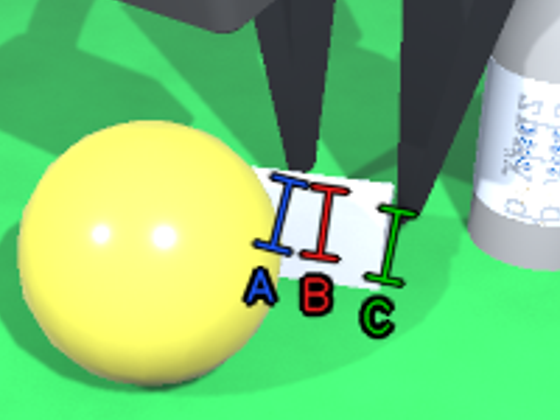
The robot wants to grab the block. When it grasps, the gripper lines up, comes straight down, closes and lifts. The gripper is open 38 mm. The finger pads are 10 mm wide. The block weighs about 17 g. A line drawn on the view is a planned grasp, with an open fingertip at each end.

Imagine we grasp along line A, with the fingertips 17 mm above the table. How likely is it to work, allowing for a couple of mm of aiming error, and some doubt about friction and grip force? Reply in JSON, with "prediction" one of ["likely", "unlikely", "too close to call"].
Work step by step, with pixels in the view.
Open fingertips: (272, 247) and (289, 180)
Way in: clear.
The fingers overlap it by 5 mm from their tips.
Width at the pads: 20 mm
Once gripped, the pads press on it head-on.
Weight: about 17 g
Center of mass: (314, 227), 9 mm horizontally from the middle of where it's gripped
The pads can hold that.
Answer: {"prediction": "likely"}
